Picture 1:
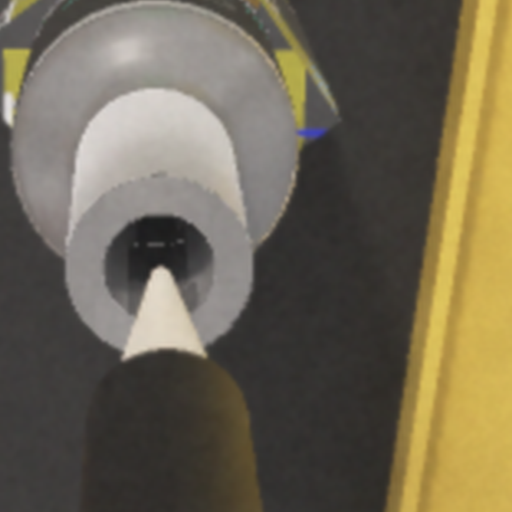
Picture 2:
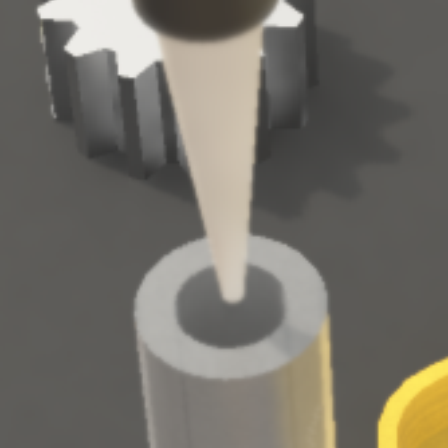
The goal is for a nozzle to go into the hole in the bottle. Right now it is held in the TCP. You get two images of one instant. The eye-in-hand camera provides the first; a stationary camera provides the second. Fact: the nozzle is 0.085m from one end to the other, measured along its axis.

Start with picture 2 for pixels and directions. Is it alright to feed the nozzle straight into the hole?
Yes. It's lined up and straight, so slide it straight in.
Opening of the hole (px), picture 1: (159, 268)
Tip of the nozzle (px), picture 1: (161, 277)
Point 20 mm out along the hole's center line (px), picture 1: (162, 348)
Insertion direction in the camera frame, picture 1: [0.00, -0.43, 0.90]
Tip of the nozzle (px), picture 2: (233, 294)
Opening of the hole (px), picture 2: (231, 305)
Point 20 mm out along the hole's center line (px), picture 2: (216, 134)
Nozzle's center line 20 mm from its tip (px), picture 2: (217, 121)
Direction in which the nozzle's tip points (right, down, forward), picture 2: [0.00, 0.70, 0.71]
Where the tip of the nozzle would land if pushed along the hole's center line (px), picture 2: (234, 306)
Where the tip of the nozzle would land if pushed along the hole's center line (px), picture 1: (160, 272)
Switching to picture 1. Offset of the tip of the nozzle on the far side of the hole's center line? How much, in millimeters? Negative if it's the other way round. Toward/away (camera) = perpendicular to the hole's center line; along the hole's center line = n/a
0.3
